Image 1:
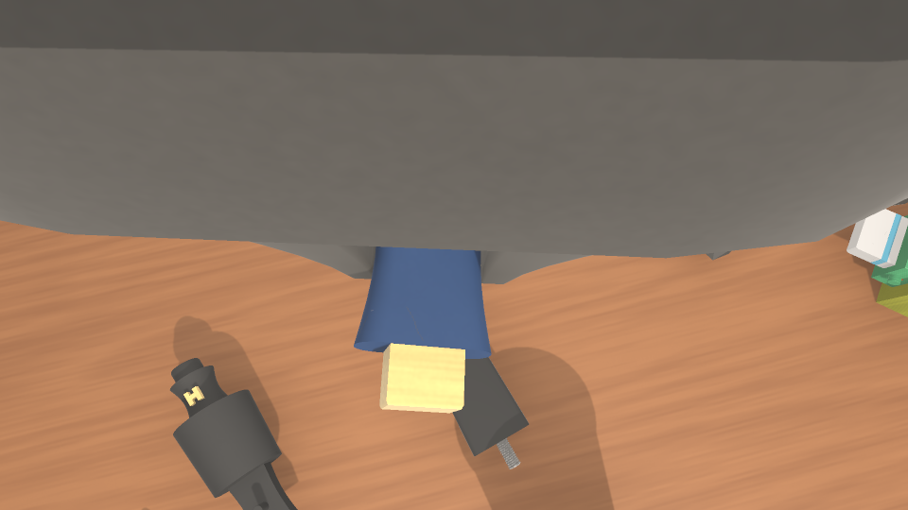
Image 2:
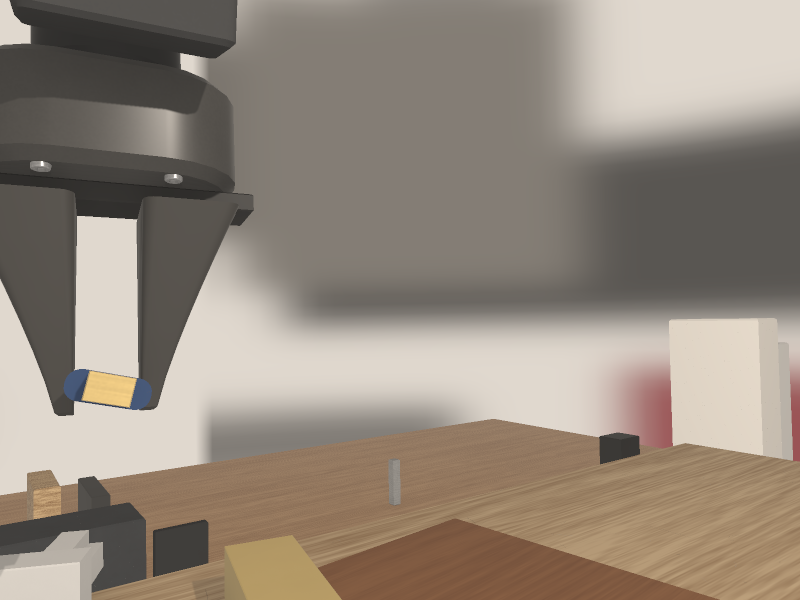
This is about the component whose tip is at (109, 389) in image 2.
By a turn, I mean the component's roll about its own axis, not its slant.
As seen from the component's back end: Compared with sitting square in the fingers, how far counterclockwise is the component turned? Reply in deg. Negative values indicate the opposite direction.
13.3
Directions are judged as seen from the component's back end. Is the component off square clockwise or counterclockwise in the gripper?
Counterclockwise
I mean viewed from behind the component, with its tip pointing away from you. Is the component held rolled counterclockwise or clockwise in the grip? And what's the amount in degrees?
Counterclockwise, 13.3°
